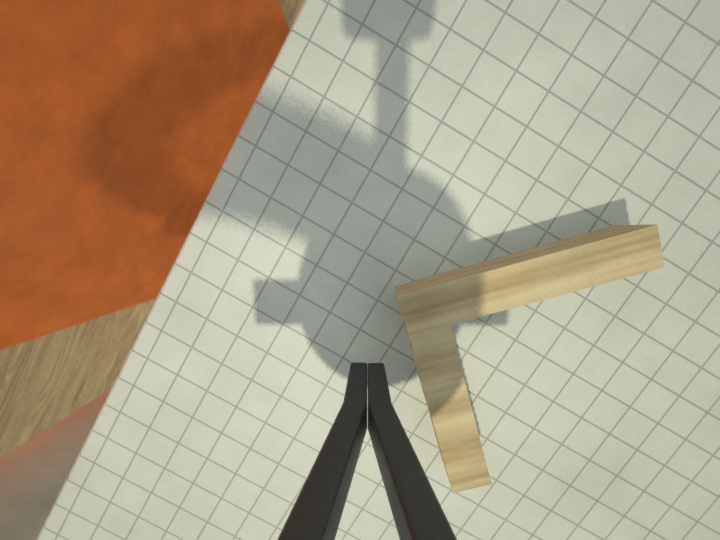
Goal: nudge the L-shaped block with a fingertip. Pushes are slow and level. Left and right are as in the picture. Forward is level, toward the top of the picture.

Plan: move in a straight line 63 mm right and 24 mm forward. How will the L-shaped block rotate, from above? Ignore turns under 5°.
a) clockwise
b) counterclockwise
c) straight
c
